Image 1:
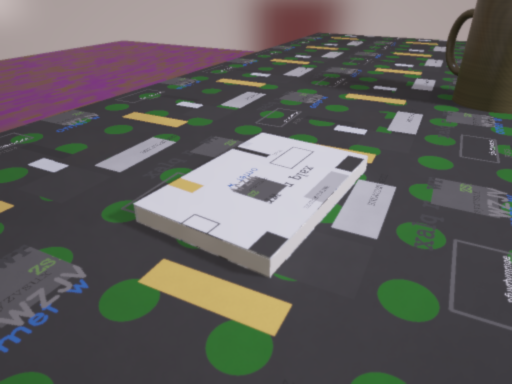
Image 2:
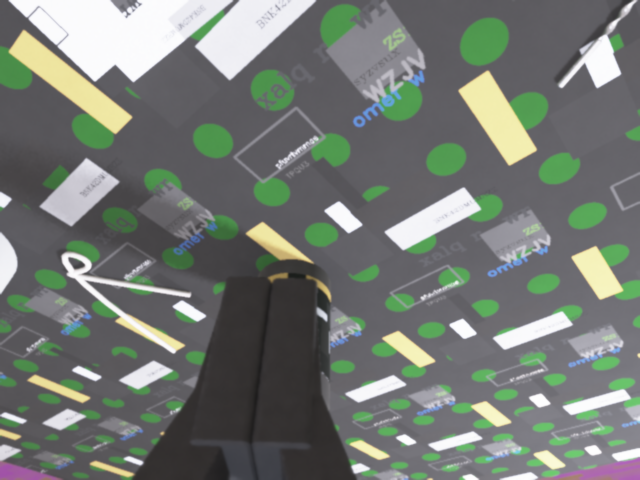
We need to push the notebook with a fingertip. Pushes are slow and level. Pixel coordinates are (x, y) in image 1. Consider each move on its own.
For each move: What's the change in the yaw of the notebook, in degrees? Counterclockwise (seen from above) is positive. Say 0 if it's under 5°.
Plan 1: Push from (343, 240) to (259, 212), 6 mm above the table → -24
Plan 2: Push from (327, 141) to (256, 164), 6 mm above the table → 15
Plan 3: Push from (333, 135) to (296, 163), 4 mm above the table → 0
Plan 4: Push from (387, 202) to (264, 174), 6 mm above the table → 28
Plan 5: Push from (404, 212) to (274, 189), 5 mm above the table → 0
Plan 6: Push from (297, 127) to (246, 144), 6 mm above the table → 15
